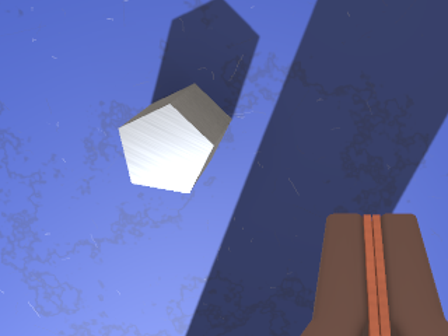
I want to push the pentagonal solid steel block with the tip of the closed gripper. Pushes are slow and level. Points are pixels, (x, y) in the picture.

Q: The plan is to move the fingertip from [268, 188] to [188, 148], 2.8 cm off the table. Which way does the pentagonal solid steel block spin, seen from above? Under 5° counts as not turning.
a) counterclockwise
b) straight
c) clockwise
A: b
